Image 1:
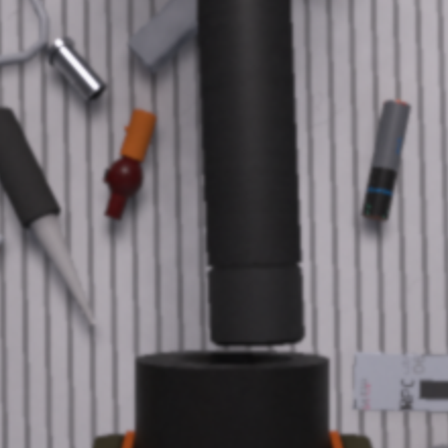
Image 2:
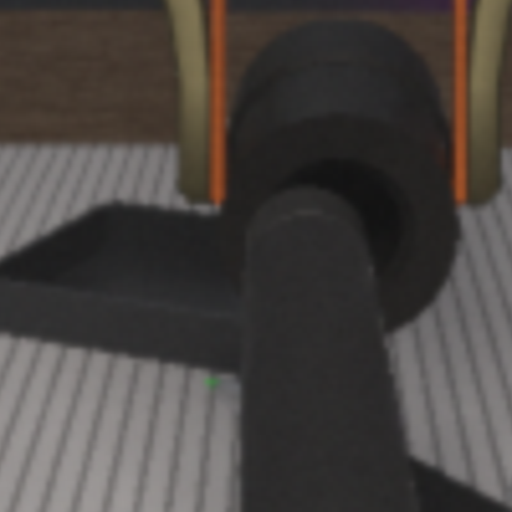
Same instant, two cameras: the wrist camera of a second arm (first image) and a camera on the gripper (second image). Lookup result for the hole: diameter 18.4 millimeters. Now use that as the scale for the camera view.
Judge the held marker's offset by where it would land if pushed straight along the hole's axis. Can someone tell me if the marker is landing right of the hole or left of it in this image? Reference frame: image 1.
It's landing right of it.
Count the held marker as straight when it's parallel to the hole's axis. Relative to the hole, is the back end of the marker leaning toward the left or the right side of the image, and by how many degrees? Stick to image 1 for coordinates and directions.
Toward the left side, 2 degrees
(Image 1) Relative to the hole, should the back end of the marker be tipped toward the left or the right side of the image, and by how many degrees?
Toward the right side, 2 degrees
